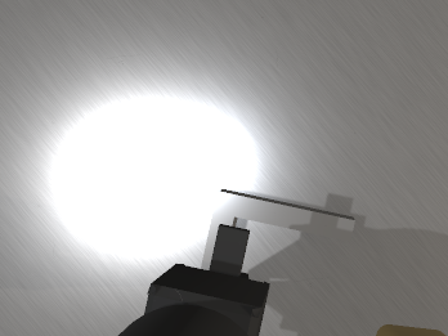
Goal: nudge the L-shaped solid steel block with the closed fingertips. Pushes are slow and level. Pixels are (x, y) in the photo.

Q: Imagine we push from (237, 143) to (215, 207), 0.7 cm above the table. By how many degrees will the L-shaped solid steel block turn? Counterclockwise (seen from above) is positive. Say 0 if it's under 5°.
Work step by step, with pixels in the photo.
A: In the photo, it goes mostly down.
The center of mass is at (260, 228).
The push's line passes left of the center of mass.
Pushing down, left of the center of mass, turns it counterclockwise.
Answer: 19
